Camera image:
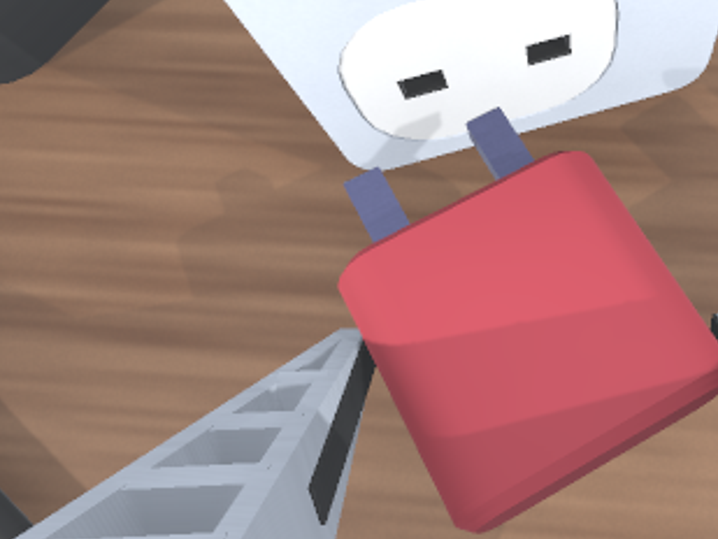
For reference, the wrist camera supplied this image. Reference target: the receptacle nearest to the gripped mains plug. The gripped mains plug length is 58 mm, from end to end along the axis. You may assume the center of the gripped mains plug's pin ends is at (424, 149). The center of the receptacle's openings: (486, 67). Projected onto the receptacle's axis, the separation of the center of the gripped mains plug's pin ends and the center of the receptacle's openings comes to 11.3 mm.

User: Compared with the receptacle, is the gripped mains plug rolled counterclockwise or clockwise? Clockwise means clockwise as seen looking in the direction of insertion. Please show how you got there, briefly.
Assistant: Across its tip, its midline runs from (345, 188) to (499, 112)
Matched to the receptacle, that would run from (347, 190) to (499, 109)
So it's rolled about 2° clockwise
Answer: clockwise
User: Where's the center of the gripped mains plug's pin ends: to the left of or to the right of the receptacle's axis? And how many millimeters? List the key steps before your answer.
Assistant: Tip at (424, 149), receptacle at (486, 67)
Gap along the axis ≈ 11.3 mm
Pushed straight in, it lands at (408, 90)
Its miss has a component of 80.9 px left
Scale that way ≈ 5.94 px/mm
Offset = 80.9 / 5.94 = 13.6 mm
Answer: left, 13.6 mm
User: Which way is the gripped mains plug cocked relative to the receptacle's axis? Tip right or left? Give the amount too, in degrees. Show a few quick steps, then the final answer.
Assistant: Tip at (424, 149)
50 mm back along its center line: (575, 408)
If it were straight, that would be at (501, 445)
The difference has a component of 81.9 px right
At about 6.91 px/mm, that's 81.9 / 6.91 = 11.9 mm
Its tail end leans asin(11.9 / 50) = 14° that way, so its tip points left
Answer: left, 14 degrees
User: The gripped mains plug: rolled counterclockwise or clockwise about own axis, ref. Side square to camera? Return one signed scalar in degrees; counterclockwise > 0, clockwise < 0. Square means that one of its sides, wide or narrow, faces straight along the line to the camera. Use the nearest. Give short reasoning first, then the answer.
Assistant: Across its tip, its midline runs from (345, 188) to (499, 112)
Square to the camera, that would run from (348, 191) to (498, 107)
So it's rolled about 5° clockwise
Answer: -5
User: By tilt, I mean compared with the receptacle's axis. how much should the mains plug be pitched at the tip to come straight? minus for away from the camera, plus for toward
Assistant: +6°
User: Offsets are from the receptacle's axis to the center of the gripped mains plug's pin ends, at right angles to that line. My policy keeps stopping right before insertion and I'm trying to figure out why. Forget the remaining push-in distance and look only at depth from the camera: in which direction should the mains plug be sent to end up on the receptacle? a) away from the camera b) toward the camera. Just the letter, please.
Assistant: b
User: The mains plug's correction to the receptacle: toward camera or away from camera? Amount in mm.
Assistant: Toward camera, 1.1 mm.
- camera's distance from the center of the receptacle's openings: 11.8 cm
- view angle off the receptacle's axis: 55 degrees
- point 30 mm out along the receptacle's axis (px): (533, 228)
